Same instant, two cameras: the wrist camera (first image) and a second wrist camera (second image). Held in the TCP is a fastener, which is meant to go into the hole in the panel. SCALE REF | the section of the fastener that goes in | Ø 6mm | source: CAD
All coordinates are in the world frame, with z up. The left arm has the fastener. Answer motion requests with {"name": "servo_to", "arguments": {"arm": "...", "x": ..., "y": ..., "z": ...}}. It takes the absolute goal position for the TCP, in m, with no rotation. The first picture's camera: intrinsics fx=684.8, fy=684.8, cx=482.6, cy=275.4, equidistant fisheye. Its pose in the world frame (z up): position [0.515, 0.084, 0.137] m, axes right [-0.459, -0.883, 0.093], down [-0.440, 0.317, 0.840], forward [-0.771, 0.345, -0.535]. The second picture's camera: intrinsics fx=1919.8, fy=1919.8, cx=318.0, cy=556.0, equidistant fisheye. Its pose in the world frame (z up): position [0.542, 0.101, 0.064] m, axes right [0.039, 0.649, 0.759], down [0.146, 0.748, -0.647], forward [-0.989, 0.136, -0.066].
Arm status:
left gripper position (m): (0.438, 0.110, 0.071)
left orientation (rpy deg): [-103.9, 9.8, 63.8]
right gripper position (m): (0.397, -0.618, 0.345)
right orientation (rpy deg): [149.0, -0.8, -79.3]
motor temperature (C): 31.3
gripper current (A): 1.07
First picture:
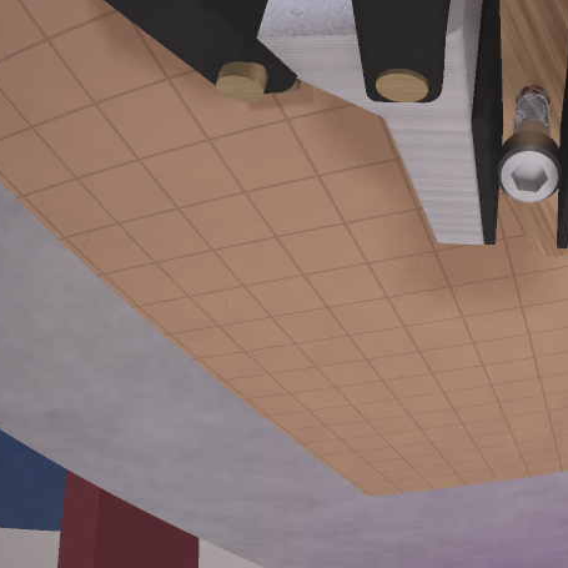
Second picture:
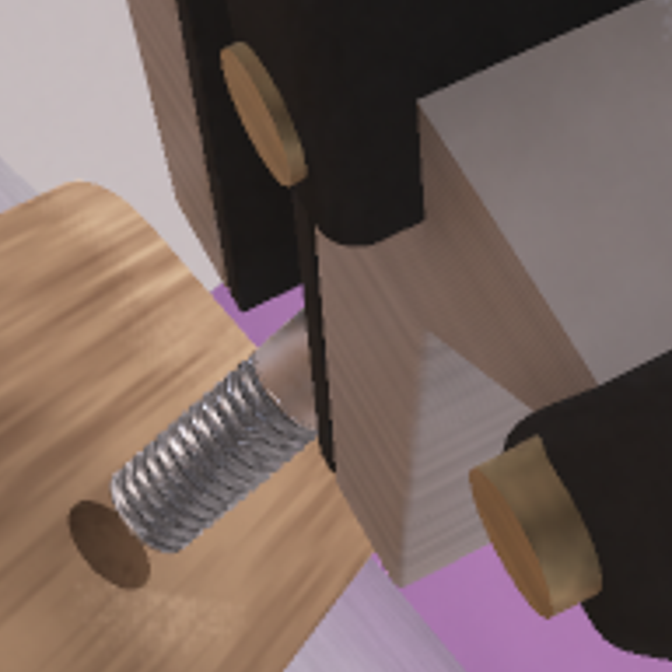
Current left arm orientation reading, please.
[-103.9, 9.8, 63.8]
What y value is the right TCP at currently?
-0.618
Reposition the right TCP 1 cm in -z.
{"name": "servo_to", "arguments": {"arm": "right", "x": 0.397, "y": -0.618, "z": 0.335}}
